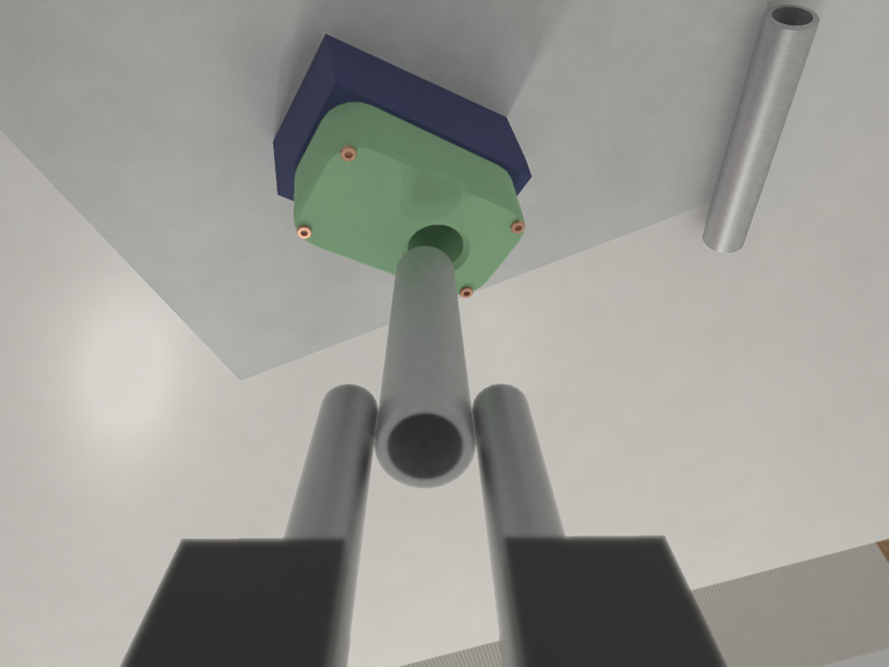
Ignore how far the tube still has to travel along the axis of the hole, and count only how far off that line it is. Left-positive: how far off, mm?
5.0 mm

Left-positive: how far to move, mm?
-5.0 mm

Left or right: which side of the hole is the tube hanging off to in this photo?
left

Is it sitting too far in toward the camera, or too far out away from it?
Too far in toward the camera

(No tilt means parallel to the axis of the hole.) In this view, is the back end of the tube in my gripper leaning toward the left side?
Yes

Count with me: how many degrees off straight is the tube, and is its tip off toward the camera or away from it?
25 degrees, away from the camera.
